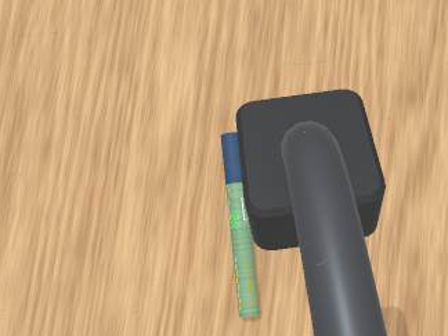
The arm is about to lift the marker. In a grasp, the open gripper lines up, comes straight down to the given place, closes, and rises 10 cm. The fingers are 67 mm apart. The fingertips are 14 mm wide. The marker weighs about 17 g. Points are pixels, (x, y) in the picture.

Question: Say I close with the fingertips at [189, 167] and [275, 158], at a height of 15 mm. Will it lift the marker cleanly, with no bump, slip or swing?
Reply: No.
